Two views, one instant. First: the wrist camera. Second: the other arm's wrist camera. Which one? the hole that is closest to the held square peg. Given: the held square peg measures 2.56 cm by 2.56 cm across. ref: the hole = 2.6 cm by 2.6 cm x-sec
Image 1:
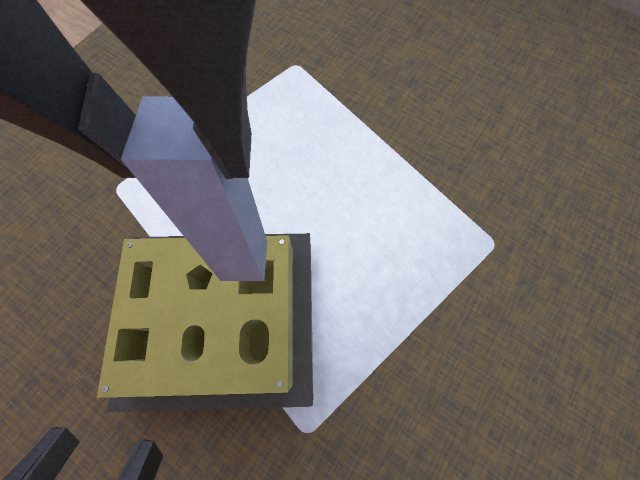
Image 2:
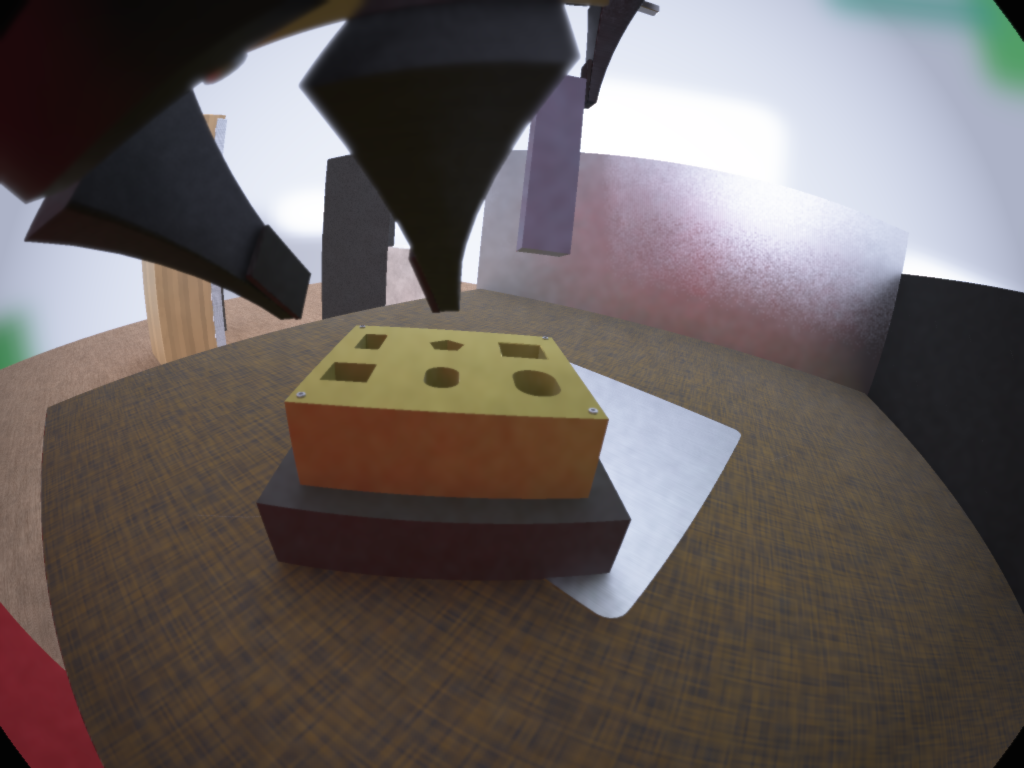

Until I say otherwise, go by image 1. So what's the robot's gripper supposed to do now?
Swing the held square peg's rear end 8 degrees down in the image, pivoting on its tip. Move the held square peg 3.7 mm left and 2.0 mm up in the image. Then guide it straight in.
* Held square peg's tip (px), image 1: (244, 260)
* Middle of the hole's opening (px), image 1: (256, 276)
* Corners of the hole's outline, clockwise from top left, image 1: (240, 260), (273, 260), (272, 293), (238, 293)
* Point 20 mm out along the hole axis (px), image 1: (251, 271)
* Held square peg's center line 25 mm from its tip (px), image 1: (235, 242)
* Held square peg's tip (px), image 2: (541, 252)
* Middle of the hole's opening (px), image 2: (522, 350)
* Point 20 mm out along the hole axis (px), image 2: (526, 317)
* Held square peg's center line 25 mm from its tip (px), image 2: (546, 208)
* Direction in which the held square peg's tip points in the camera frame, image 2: [-0.10, 0.96, 0.25]
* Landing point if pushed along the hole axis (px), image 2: (529, 351)
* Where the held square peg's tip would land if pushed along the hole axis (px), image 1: (261, 279)
